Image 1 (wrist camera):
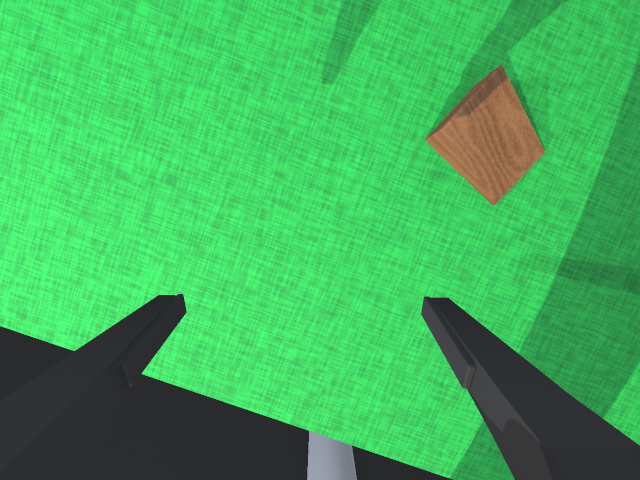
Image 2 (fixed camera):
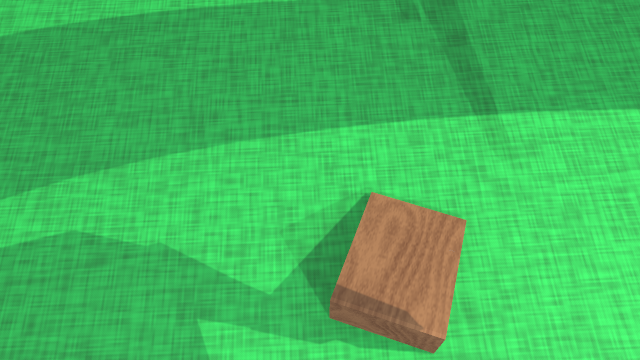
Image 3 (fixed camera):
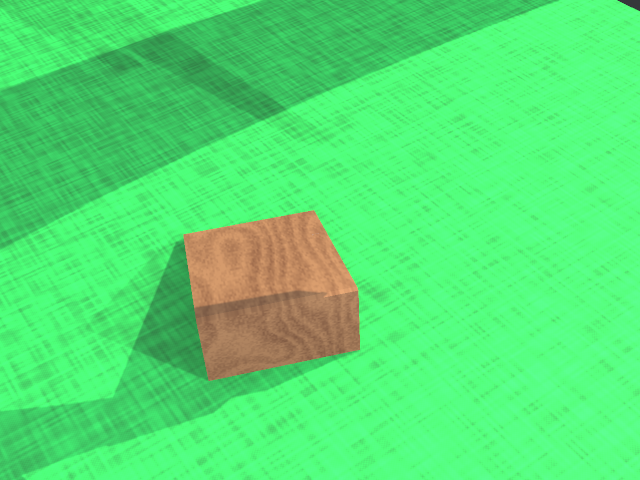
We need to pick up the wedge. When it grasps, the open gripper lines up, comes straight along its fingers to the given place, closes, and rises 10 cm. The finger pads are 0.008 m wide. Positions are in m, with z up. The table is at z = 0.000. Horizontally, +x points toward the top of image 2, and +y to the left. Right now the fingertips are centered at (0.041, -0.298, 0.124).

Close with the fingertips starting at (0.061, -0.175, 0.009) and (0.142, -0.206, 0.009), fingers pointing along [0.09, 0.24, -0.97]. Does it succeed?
No.
